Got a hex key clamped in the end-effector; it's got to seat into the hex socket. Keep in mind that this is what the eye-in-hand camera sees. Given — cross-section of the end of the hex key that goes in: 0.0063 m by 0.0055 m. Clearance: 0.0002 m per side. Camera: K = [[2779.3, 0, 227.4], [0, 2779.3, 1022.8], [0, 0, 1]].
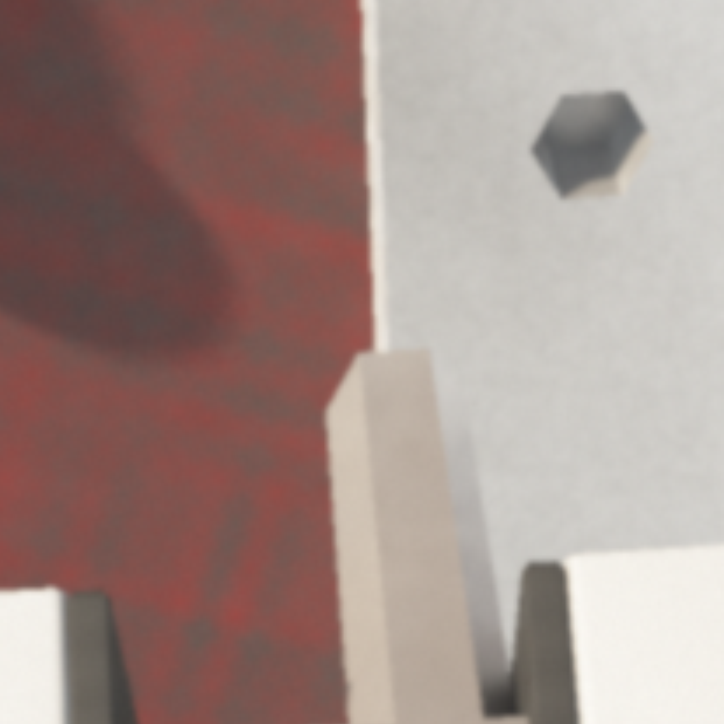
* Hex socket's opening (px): [592, 145]
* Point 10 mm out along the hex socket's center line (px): [612, 218]
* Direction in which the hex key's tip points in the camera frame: [-0.01, -0.62, 0.78]
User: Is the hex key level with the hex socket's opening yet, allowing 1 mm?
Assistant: No
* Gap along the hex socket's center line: 33 mm
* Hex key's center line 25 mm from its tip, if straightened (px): [430, 696]
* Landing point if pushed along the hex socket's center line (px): [364, 129]
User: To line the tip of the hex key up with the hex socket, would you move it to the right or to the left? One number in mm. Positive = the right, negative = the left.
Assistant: +12
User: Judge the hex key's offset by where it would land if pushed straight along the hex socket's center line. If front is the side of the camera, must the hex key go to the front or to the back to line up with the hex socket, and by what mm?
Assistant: To the back, 4 mm.
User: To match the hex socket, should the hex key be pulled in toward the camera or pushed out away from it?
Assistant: Pushed out
